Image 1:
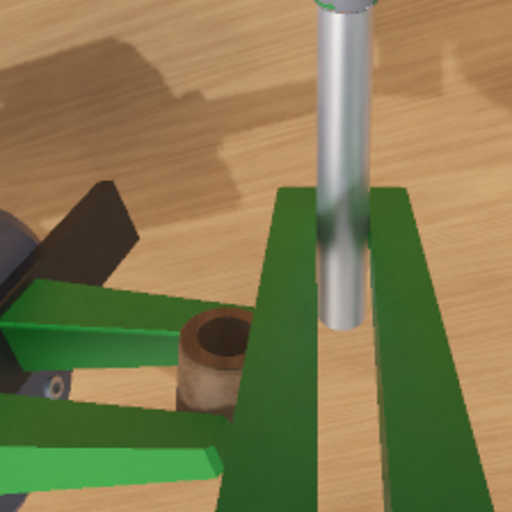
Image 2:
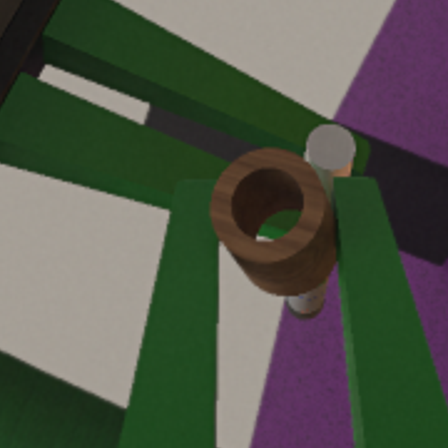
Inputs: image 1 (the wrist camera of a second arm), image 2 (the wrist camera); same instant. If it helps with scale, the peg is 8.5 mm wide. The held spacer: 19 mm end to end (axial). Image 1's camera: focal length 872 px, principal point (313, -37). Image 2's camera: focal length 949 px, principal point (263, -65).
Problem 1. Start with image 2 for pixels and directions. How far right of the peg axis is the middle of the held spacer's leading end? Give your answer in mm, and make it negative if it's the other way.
-4.6
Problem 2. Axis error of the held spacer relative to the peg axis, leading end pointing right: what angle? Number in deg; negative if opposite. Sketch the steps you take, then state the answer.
Leading end at (288, 242)
10 mm back along its center line: (277, 222)
If it were straight, that would be at (291, 221)
The difference has a component of 12.9 px left
At about 6.72 px/mm, that's 12.9 / 6.72 = 1.9 mm
Its back end leans asin(1.9 / 10) = 11° that way, so its leading end points right
=> 11
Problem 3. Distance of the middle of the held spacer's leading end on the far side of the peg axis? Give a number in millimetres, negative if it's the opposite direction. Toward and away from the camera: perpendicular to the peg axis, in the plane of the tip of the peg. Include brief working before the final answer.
Image 2: leading end at (288, 242), peg at (330, 146)
Image 1: leading end at (227, 336), peg at (341, 311)
Let g be the gap along the axis, d the offset away from image 2's camera, and s the offset to the right in image 2
s ≈ -4.6 mm
In image 2 it looks -15.8 mm out along the axis: 0.4 g + 0.91 d + 0.03 s = -15.8
In image 1 it looks 4.5 mm out along the axis: 0.7 g + 0.09 d - 0.71 s = 4.5
Solving: g = 4.2 mm, d = -19.1 mm
=> -19.1
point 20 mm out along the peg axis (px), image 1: (340, 394)
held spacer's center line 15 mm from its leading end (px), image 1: (222, 410)
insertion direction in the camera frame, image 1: [0.00, -0.91, -0.41]
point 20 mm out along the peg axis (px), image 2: (339, 94)
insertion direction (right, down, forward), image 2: [-0.01, 0.59, 0.81]
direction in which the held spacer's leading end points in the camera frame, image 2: [0.19, 0.56, 0.81]
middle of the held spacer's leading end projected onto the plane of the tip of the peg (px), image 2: (287, 251)
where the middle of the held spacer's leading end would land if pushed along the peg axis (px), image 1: (226, 317)
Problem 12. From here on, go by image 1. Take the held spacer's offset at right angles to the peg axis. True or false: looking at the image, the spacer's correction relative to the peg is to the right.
True
